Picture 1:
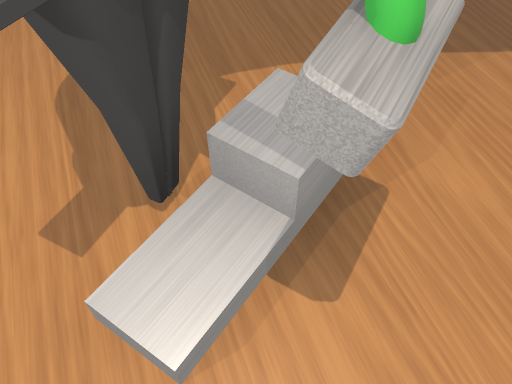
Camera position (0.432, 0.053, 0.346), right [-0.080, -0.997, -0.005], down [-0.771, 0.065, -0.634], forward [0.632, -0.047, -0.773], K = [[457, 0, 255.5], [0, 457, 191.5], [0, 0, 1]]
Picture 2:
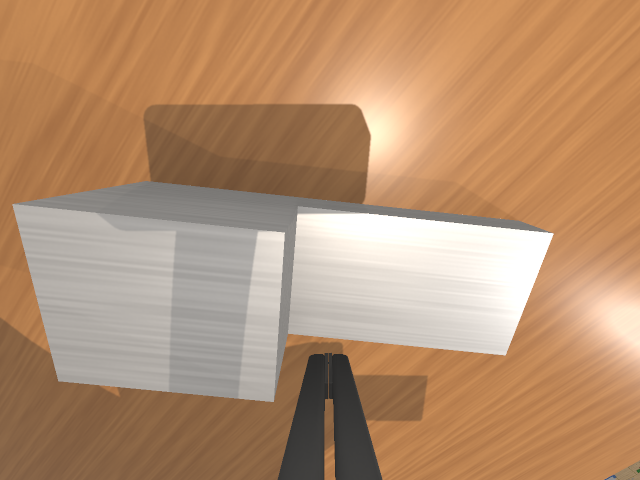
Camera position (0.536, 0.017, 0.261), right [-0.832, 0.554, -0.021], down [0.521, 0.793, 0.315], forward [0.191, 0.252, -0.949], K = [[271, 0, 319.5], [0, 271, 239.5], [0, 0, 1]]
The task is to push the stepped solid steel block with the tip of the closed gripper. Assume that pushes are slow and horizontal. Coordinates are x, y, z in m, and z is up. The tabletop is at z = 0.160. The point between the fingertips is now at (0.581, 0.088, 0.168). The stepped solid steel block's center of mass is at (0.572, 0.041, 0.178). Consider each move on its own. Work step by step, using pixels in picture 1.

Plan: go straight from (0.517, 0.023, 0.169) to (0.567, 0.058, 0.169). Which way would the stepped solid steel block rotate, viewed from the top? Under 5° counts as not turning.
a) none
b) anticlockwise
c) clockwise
Center of mass: (257, 187)
Path: (312, 298) to (224, 210)
Looking along the push, its line passes 0.017 m left of the center of mass.
Pushing on the left turns it clockwise.
Answer: c

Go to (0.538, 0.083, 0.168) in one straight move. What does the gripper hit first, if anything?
Path of the gripper's tip: (164, 191) to (170, 266)
Height above the table: 0.008 m to 0.008 m
After 0.017 m, a finger hits the stepped solid steel block at (162, 215).
Answer: The stepped solid steel block
